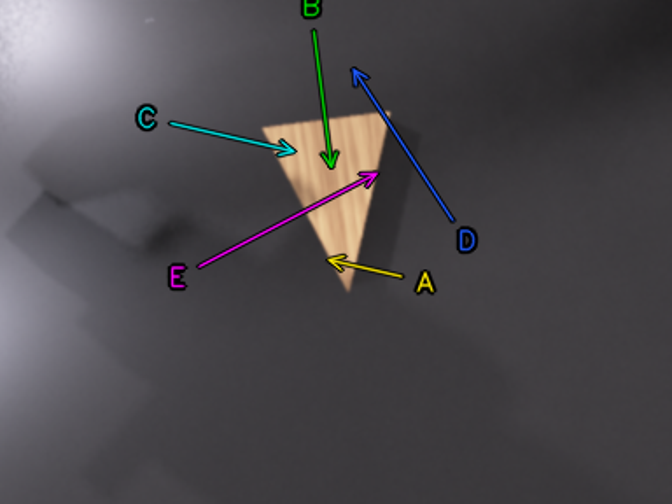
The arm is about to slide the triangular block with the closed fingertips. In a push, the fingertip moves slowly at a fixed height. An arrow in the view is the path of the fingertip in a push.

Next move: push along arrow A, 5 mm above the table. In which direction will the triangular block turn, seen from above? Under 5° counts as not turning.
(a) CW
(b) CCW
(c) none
a
